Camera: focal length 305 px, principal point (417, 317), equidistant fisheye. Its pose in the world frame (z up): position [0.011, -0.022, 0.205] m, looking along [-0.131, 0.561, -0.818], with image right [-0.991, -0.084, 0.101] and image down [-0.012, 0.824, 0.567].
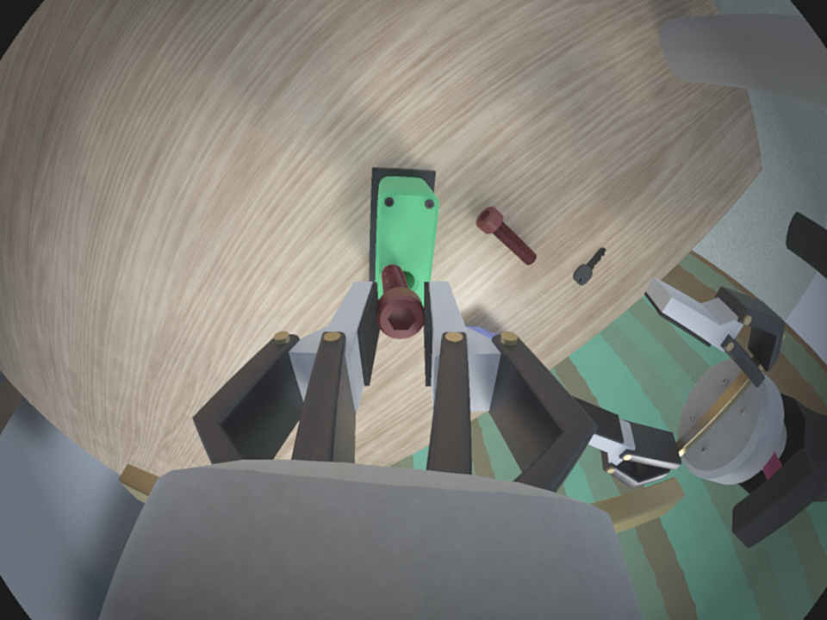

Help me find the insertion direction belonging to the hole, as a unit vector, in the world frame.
[0.00, 0.00, -1.00]

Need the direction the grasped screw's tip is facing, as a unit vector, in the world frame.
[0.03, 0.14, -0.99]

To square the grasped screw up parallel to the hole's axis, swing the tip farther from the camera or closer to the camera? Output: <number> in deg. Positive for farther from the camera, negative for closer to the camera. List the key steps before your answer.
If it were straight, the grasped screw would be seen about 26° from end-on
It's seen about 19° from end-on
Its back end leans 26 - 19 = 7° closer to the camera, so its tip points farther from the camera
=> -7

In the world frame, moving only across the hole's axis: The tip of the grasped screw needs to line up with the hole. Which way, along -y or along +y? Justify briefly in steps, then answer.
Move right ≈ 5.6 mm, along [-0.99, -0.14, 0.00]
Move farther from the camera ≈ 6.5 mm, along [-0.14, 0.99, 0.00]
y: 5.6 × -0.14 + 6.5 × 0.99 = 5.7 mm
=> +y

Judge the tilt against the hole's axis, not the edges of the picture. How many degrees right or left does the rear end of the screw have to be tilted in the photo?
3° left.

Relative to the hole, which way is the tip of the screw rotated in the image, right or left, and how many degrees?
Left, 3 degrees

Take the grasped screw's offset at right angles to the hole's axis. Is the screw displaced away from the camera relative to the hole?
No

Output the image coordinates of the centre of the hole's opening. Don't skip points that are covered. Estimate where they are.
(403, 283)

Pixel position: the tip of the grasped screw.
(392, 274)

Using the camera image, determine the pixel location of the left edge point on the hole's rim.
(391, 284)

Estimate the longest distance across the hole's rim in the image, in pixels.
24 px

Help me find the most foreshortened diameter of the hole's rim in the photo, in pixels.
21 px

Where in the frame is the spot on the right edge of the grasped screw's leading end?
(402, 273)

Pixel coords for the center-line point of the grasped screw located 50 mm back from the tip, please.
(400, 315)

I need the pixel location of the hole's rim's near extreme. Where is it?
(402, 272)

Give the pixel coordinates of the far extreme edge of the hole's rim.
(404, 293)

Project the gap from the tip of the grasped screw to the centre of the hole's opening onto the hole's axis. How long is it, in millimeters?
0.9 mm

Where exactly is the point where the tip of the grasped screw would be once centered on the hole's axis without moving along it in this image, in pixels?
(403, 283)

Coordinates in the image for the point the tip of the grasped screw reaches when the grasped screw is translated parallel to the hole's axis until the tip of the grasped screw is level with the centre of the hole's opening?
(392, 273)

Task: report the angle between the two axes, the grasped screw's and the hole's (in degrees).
8°
